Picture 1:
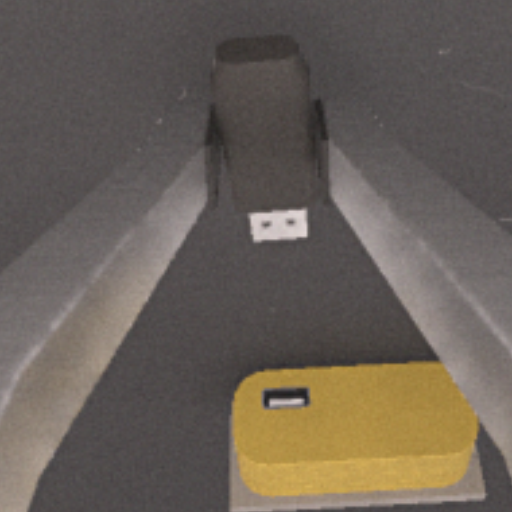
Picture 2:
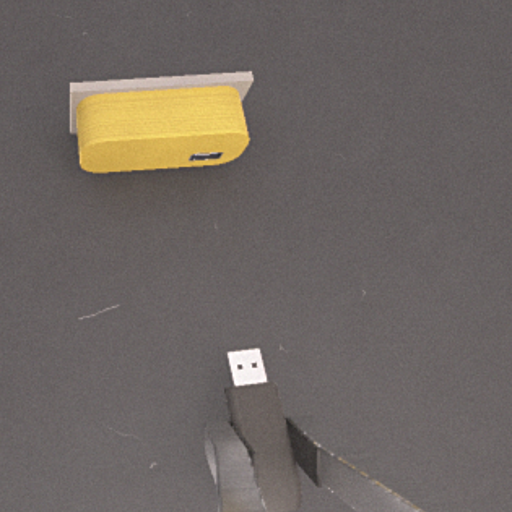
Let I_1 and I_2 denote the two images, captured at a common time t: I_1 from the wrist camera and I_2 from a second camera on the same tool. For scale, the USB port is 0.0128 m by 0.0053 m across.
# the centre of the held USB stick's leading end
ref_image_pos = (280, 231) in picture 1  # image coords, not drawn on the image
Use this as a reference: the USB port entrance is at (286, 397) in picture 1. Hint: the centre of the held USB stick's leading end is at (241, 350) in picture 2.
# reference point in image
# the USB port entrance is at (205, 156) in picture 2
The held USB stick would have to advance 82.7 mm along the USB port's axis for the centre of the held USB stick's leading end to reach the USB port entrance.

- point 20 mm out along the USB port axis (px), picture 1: (283, 362)
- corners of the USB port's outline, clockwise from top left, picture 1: (264, 390), (307, 388), (308, 405), (264, 407)
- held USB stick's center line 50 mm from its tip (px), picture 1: (257, 59)
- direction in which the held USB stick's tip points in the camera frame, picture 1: [0.07, 0.72, 0.69]
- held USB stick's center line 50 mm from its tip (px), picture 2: (276, 501)
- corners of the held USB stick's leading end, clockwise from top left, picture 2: (223, 353), (227, 352), (259, 348), (255, 349)
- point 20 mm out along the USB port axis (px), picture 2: (213, 198)
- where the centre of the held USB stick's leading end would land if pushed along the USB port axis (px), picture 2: (204, 152)
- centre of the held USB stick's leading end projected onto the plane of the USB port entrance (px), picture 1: (291, 408)
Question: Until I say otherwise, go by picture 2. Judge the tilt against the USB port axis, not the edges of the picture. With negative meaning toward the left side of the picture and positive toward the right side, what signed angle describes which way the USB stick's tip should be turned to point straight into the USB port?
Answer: +2°
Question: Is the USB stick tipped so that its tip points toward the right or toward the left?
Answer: Its tip points toward the left.
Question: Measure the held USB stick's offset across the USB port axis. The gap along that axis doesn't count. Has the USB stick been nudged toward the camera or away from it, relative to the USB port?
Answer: Toward it
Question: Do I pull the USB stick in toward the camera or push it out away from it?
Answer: Push it out away from the camera, 3.7 mm.
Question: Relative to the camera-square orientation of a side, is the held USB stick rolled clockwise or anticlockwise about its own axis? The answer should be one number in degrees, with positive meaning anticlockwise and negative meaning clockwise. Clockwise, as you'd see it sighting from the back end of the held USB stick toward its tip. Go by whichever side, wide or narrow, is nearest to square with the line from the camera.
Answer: -19
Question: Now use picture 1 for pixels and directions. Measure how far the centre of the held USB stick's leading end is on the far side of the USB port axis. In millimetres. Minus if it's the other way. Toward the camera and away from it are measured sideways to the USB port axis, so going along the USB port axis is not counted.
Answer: -3.5
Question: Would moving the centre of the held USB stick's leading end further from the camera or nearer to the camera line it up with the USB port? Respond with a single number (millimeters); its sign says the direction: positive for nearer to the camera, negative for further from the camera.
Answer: -3.5
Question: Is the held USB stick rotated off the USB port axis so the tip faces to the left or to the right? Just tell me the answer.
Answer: right
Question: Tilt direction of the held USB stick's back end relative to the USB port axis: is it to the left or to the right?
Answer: left
